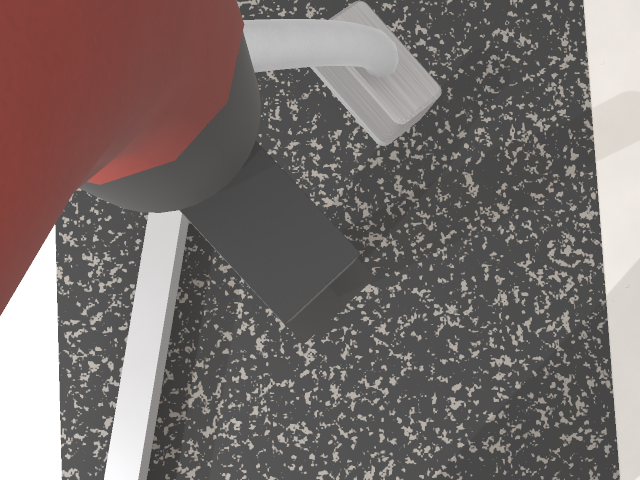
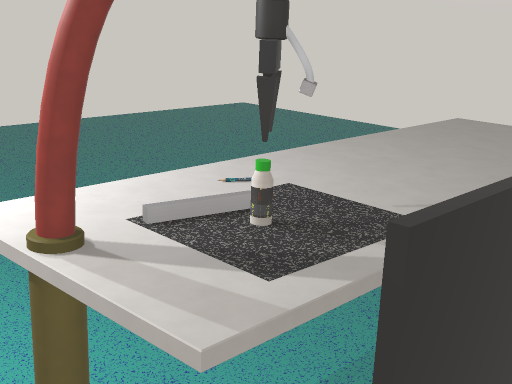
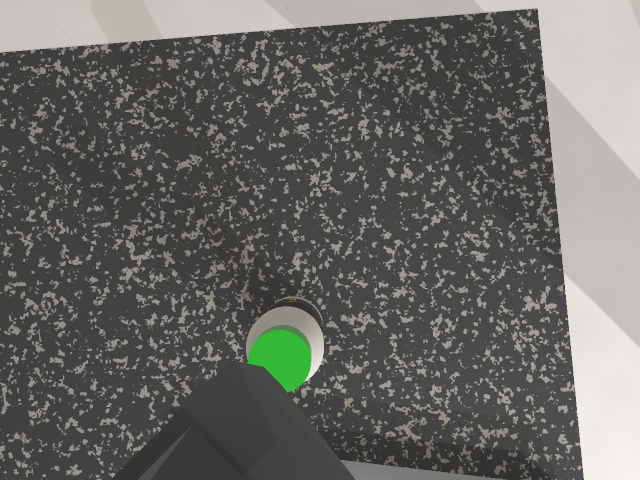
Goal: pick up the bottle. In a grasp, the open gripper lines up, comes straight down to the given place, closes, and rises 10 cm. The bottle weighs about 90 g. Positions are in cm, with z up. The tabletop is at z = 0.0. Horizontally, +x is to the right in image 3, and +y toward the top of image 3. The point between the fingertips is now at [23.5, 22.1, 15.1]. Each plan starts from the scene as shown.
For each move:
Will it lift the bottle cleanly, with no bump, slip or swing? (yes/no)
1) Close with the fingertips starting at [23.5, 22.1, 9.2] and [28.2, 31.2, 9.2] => no
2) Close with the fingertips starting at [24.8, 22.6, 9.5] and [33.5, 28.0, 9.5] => no
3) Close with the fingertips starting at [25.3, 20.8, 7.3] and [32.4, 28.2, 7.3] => no
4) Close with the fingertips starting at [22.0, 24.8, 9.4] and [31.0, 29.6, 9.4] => no
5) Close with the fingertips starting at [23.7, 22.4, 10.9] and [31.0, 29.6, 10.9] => yes
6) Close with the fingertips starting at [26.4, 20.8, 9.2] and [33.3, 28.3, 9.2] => no
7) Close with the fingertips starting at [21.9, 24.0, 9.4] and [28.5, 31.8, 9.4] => no
